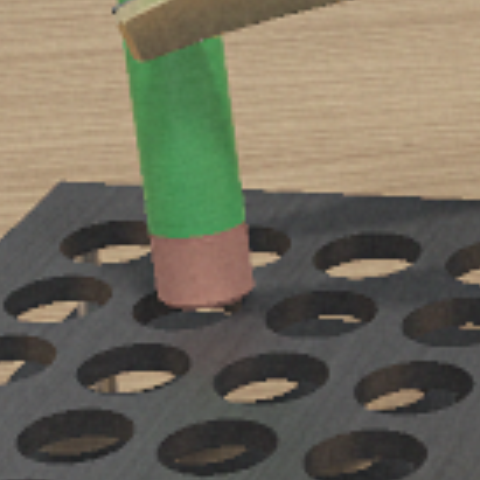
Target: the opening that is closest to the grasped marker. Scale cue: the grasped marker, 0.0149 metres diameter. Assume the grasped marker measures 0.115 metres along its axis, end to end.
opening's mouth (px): [187, 306]
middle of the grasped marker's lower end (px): [206, 296]
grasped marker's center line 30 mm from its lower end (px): [181, 103]
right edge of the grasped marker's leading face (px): [247, 290]
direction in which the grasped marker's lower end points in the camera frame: [0.12, 0.90, 0.42]
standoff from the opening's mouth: 1.0 mm
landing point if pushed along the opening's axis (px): [207, 302]
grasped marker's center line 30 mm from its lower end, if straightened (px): [183, 110]

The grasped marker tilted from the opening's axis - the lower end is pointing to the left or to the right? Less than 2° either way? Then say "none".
none

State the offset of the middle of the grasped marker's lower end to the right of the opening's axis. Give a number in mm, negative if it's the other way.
+3.1

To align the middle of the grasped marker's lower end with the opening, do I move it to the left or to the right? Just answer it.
left

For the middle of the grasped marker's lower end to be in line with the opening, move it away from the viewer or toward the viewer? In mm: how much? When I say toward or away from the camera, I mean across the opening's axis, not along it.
toward, 0.6 mm

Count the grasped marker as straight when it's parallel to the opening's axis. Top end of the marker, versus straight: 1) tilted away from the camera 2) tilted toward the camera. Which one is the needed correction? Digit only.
2

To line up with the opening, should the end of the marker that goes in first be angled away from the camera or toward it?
away
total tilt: 7°
